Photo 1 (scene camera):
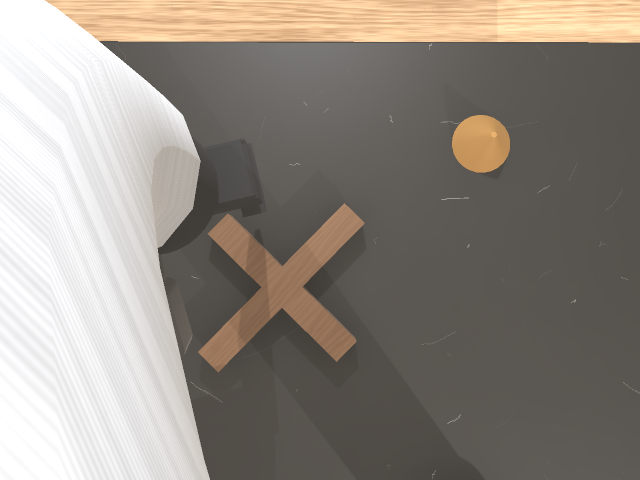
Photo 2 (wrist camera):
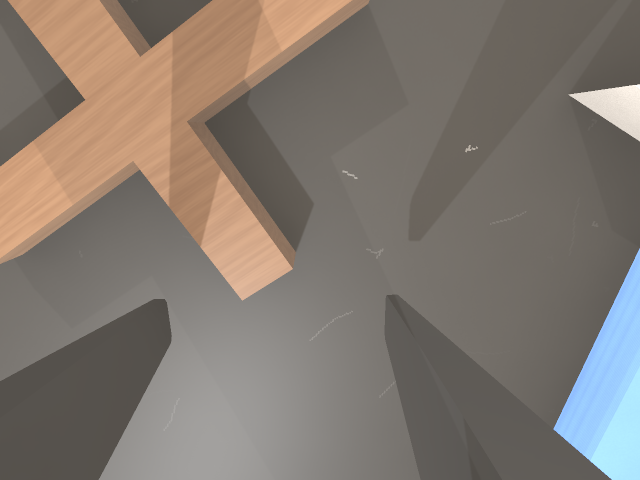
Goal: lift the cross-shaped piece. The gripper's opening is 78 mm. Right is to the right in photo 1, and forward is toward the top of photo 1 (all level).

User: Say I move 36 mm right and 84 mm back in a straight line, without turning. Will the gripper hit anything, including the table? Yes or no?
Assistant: No
